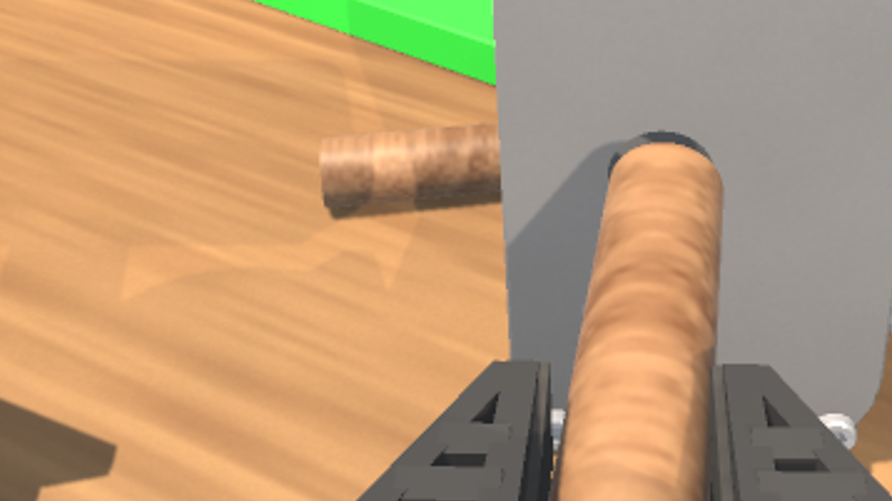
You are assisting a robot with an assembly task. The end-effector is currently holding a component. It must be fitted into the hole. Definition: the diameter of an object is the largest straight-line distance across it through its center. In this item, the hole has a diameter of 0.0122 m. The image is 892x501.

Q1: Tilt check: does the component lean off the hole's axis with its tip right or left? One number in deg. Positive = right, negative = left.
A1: 5
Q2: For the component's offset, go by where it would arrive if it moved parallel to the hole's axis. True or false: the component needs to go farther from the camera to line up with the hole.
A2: True
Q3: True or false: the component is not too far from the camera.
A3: True
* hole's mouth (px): (661, 175)
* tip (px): (666, 190)
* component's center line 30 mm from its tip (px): (638, 425)
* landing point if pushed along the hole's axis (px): (664, 134)
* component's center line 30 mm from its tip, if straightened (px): (673, 427)
